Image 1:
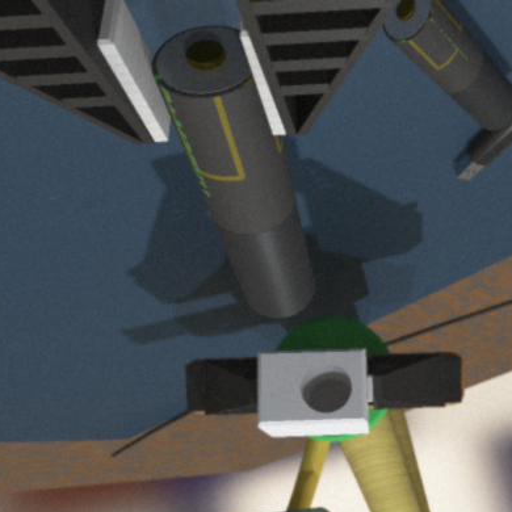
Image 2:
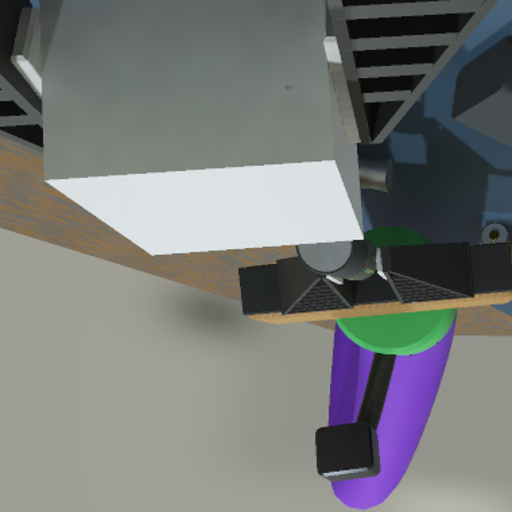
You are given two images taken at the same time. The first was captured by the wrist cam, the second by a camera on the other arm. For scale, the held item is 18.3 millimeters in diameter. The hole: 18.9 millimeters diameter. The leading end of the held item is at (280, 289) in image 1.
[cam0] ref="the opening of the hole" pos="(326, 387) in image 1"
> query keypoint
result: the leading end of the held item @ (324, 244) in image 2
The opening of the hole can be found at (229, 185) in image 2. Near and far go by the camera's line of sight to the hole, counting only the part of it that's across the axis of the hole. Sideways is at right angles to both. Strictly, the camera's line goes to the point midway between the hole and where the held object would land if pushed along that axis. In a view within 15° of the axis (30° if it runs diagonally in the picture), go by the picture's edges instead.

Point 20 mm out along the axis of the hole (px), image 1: (321, 376)
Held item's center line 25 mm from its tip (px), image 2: (339, 250)
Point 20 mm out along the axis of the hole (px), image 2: (260, 224)
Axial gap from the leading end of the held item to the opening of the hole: 69.7 mm
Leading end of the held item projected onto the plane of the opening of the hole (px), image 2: (256, 122)
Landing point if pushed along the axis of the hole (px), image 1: (309, 355)
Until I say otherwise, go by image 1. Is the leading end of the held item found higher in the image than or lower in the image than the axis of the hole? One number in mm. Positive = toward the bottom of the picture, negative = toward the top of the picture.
-12.2
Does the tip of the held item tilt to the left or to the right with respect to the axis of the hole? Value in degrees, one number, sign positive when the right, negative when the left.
+2
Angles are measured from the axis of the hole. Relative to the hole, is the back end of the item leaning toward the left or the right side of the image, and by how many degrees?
Toward the left side, 2 degrees
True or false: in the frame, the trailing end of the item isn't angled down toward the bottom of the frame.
True
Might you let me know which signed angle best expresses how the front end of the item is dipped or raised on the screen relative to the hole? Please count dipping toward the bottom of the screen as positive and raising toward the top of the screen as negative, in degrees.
+15°
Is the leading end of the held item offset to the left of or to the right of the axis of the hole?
Left
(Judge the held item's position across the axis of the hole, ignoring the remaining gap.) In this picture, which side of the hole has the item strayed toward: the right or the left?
It has strayed toward the left.
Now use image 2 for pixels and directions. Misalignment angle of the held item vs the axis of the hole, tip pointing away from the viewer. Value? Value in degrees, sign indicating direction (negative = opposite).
-12
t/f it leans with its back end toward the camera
false
